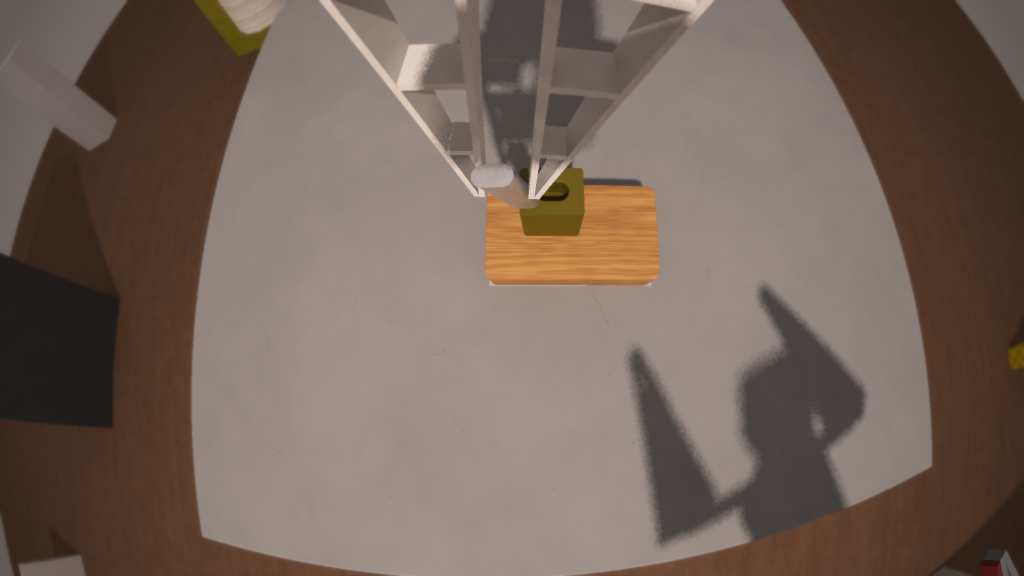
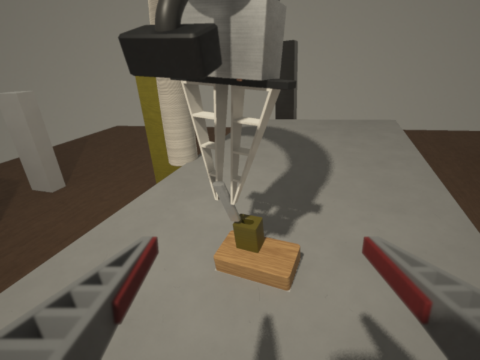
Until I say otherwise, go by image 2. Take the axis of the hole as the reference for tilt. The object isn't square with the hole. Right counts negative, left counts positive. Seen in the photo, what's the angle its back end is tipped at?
12°
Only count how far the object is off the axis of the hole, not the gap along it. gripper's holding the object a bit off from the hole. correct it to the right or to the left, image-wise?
to the right
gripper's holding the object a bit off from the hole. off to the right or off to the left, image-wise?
to the left
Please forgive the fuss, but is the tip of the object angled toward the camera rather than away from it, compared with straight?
No
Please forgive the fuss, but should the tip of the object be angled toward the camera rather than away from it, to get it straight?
Yes
